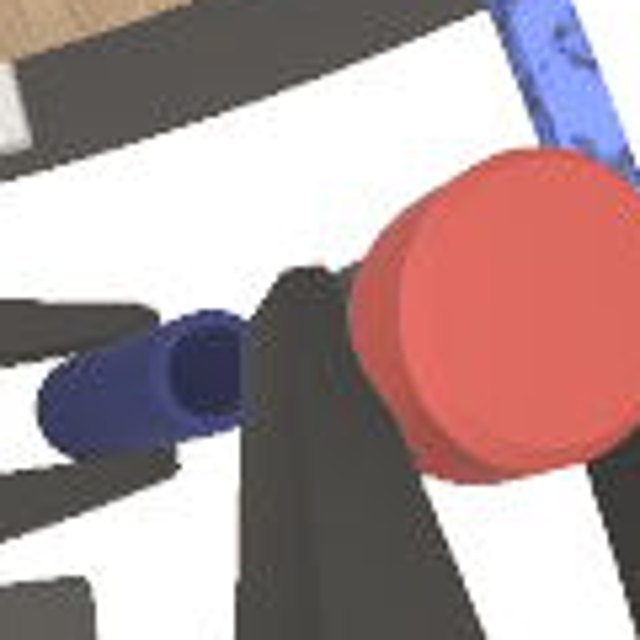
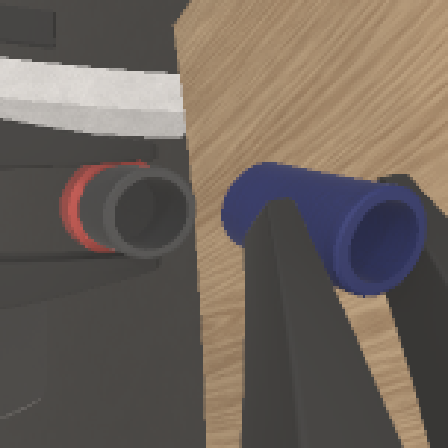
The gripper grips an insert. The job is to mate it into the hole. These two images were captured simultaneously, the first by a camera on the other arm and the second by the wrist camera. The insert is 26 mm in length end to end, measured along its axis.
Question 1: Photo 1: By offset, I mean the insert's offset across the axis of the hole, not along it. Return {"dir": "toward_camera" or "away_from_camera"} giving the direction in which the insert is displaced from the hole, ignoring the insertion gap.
{"dir": "away_from_camera"}
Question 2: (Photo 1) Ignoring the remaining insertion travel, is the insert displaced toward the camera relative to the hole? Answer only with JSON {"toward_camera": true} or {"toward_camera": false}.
{"toward_camera": false}
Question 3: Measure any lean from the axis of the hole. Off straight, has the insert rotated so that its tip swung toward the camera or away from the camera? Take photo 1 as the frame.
Away from the camera
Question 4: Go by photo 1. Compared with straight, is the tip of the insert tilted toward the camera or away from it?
The tip is tilted 6.9° away from the camera.
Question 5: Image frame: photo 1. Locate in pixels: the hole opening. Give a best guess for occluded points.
x=350, y=381
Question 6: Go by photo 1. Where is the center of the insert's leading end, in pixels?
x=212, y=371
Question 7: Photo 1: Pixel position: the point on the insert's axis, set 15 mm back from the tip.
x=135, y=394
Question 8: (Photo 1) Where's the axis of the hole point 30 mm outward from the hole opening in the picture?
x=190, y=432
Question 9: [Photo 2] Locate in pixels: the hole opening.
x=151, y=213
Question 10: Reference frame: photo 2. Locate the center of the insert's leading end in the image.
x=262, y=205
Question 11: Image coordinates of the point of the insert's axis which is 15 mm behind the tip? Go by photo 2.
x=326, y=225
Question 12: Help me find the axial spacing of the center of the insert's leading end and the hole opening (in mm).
28.3
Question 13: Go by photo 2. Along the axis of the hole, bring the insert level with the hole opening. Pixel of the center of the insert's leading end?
x=181, y=197
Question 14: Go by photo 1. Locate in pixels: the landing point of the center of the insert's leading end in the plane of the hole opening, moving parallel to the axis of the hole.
x=365, y=306
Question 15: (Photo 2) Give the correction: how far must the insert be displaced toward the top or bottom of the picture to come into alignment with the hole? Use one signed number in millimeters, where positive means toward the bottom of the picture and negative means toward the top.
+3.4 mm
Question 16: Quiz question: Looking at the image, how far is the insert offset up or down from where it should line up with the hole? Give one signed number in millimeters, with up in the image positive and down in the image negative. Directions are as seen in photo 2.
+3.4 mm
